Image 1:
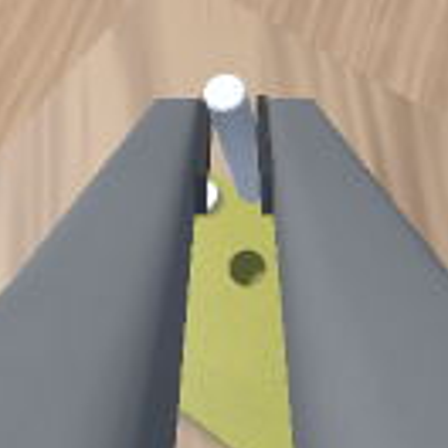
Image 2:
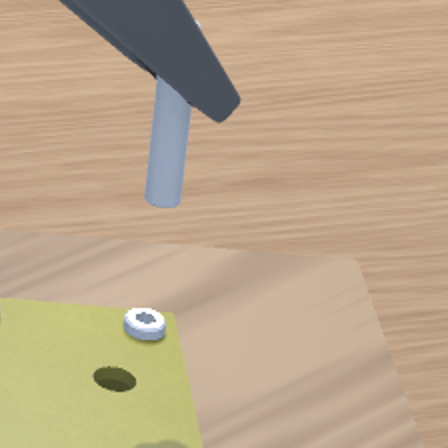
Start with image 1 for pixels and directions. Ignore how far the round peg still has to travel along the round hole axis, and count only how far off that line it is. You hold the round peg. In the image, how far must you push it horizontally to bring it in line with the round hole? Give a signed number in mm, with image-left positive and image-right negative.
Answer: +3.3 mm
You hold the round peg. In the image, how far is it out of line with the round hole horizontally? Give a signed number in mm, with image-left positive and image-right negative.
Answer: -3.3 mm
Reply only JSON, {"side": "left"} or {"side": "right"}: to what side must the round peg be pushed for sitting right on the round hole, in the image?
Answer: {"side": "left"}
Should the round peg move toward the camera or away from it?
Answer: toward
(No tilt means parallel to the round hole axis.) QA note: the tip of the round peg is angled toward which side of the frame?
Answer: Right
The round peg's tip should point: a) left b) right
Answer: a
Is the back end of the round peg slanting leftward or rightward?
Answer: It slants leftward.
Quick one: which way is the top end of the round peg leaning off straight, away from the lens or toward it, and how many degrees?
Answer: Away from the lens, 3°
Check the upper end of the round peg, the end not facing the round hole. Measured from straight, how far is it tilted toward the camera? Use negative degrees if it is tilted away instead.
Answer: -3°
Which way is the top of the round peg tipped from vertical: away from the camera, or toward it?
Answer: away
